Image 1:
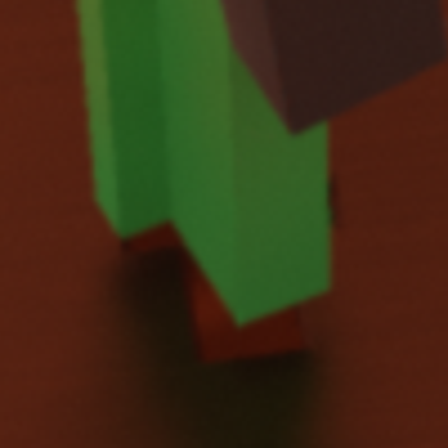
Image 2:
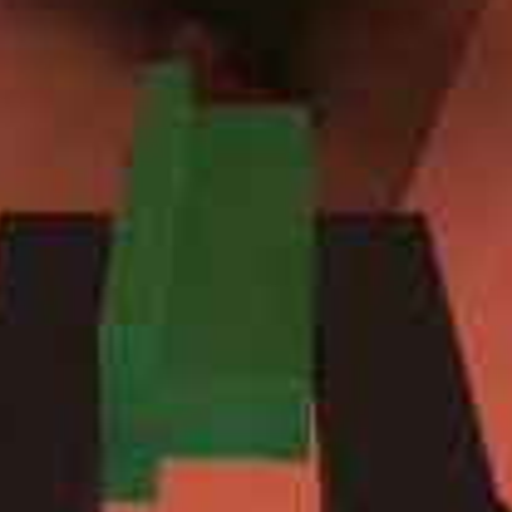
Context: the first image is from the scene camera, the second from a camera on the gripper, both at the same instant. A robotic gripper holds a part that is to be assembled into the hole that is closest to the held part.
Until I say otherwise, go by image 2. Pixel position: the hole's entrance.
[230, 122]
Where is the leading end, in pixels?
[228, 140]
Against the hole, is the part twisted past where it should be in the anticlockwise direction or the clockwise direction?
anticlockwise
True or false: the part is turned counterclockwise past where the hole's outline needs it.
True
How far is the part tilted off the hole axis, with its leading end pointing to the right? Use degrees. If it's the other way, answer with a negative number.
0
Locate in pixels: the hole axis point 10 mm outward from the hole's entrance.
[226, 174]
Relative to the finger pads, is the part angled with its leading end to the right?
yes
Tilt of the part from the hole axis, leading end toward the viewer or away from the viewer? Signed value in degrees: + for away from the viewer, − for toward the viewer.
0
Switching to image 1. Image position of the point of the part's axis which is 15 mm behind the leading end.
[230, 69]
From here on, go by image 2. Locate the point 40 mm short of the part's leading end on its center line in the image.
[208, 393]
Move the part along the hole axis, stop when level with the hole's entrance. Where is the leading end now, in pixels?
[230, 123]
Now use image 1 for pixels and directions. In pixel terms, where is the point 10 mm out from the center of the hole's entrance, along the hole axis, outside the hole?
[234, 163]
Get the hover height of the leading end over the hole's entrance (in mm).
3 mm
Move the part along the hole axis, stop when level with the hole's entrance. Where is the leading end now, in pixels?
[238, 267]
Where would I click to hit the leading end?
[236, 234]
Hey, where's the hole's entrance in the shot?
[239, 267]
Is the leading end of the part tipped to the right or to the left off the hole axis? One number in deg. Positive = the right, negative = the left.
0
